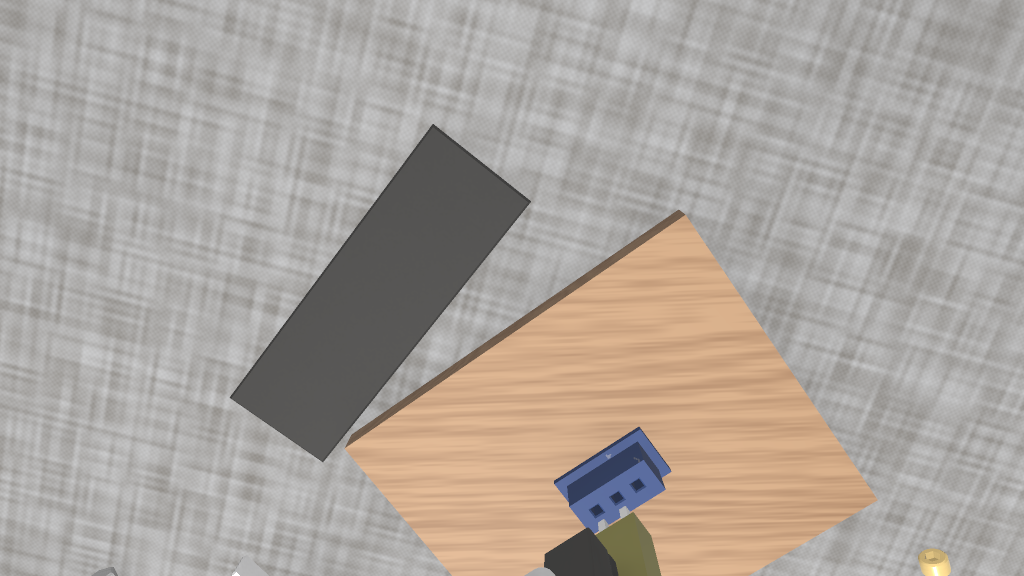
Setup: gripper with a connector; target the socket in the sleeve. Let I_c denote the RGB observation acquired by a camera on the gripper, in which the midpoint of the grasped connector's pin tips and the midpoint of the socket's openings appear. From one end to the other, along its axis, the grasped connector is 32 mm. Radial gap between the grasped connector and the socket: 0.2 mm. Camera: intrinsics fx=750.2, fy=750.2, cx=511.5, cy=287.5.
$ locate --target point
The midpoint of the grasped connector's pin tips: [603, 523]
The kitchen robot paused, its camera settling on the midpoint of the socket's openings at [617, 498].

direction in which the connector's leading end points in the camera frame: [0.04, -0.24, 0.97]
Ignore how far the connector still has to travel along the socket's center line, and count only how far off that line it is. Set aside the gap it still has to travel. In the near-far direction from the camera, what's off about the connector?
It's too far from the camera.
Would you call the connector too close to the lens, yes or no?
No
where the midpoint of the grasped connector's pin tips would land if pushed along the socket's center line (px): [599, 505]
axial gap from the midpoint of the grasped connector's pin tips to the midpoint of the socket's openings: 6.6 mm
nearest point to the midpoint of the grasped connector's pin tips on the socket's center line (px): [621, 515]
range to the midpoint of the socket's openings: 16.3 cm
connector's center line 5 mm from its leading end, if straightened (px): [605, 537]
